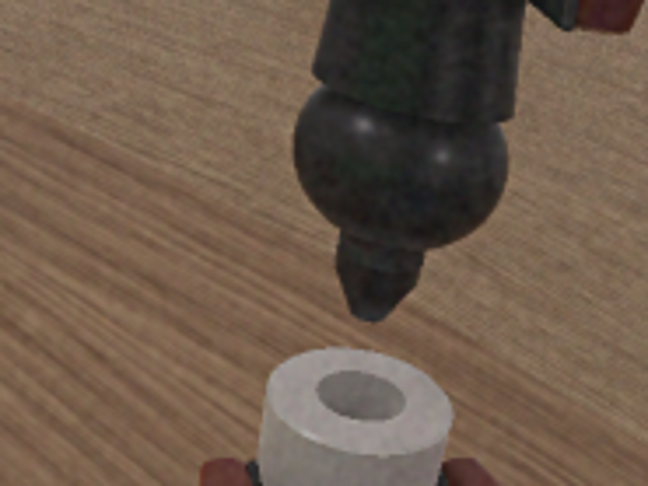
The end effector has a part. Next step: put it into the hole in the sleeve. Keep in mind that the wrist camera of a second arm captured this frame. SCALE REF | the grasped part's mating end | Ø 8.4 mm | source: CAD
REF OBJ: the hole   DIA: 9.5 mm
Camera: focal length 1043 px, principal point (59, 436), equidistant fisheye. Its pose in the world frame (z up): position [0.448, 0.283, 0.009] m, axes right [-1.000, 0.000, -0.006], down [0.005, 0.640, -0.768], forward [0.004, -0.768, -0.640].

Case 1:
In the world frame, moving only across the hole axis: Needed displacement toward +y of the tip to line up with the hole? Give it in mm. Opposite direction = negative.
-1.2

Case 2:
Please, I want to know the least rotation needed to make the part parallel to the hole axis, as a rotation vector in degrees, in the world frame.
[0, 3, 0]

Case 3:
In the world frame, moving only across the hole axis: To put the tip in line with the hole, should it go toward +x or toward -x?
-x

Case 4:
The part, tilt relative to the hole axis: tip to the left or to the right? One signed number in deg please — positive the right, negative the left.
-3

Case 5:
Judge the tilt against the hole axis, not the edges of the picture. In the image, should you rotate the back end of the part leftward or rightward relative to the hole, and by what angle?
Leftward, 3°

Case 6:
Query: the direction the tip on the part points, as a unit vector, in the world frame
[0.06, 0.07, -1.00]

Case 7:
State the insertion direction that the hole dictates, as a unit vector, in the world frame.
[0.01, 0.07, -1.00]

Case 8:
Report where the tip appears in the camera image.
(367, 313)

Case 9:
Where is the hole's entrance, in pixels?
(361, 395)

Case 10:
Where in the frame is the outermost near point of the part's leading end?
(365, 321)

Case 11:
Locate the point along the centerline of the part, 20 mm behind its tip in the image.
(407, 117)

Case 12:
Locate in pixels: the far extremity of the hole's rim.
(365, 372)

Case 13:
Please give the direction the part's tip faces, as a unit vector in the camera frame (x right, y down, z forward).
[-0.05, 0.81, 0.58]

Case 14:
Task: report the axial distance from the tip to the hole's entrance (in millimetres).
10.3

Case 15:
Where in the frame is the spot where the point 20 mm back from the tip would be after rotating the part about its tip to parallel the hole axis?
(396, 116)

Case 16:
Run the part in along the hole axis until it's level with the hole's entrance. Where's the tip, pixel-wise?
(351, 401)
